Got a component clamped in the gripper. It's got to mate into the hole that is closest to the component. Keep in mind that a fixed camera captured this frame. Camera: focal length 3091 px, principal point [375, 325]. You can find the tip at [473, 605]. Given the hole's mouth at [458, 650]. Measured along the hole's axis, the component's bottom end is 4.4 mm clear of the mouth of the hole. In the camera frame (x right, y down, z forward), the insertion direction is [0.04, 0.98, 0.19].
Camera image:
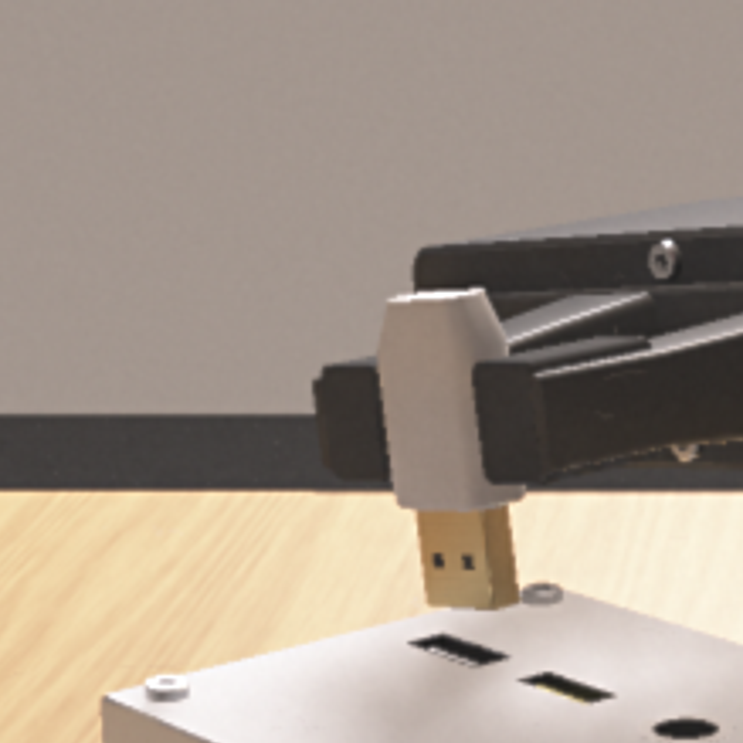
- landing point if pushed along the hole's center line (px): [474, 641]
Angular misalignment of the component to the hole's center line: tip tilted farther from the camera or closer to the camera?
closer
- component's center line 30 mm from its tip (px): [442, 351]
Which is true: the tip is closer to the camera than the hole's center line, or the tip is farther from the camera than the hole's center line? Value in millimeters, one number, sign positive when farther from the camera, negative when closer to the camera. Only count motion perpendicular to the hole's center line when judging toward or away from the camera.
3.1
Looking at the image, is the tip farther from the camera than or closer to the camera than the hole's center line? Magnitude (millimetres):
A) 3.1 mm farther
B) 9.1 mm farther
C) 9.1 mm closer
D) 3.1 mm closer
A
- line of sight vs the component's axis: 80.5°
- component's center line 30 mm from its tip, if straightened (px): [464, 353]
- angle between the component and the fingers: 90.0°
